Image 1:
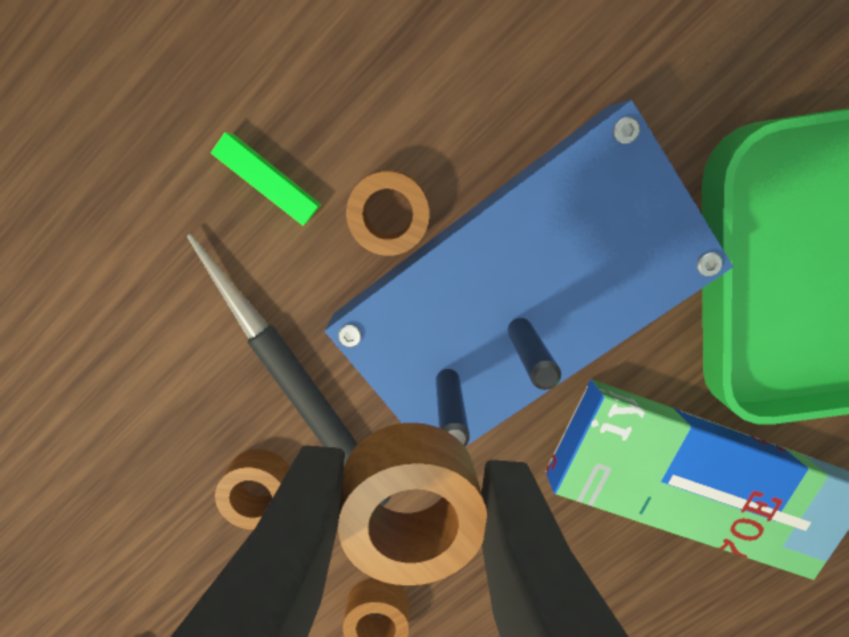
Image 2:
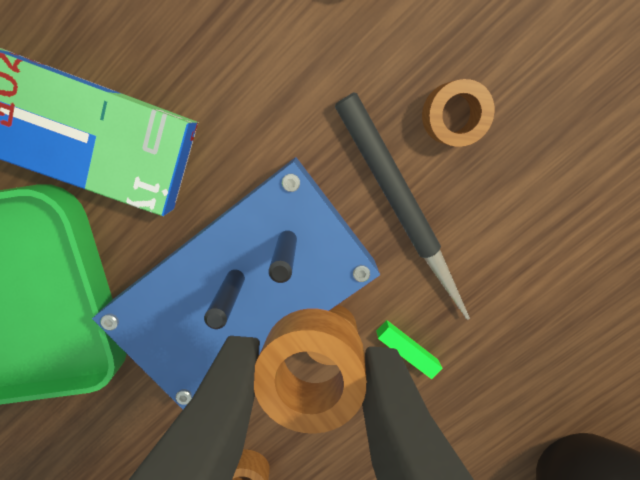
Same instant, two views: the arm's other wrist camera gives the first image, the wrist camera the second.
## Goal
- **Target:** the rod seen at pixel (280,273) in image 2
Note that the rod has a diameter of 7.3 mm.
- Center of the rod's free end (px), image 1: [455, 439]
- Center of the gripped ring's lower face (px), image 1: [408, 479]
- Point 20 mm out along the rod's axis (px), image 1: [460, 485]
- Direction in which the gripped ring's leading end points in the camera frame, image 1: [-0.08, -0.35, 0.93]
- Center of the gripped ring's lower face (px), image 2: [313, 355]
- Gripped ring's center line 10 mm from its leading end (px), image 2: [310, 376]
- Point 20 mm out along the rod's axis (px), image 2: [273, 300]
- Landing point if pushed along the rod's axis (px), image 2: [314, 300]
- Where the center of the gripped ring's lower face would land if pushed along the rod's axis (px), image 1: [411, 405]
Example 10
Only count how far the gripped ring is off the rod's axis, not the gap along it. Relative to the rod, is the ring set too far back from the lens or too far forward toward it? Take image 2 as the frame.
Too far back from the lens, 7.7 mm.
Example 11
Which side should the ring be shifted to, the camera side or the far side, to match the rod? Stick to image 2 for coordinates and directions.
The camera side, 7.7 mm.
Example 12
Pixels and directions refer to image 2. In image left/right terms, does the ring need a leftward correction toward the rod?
Yes
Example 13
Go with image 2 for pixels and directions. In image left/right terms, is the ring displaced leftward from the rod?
No
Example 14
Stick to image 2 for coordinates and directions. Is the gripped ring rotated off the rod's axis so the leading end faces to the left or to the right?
Right
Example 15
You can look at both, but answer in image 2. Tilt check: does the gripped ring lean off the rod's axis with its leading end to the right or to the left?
Right
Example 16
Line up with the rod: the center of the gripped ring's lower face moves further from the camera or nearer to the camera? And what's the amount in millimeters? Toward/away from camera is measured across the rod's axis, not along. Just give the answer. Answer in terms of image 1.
Further, 9.5 mm
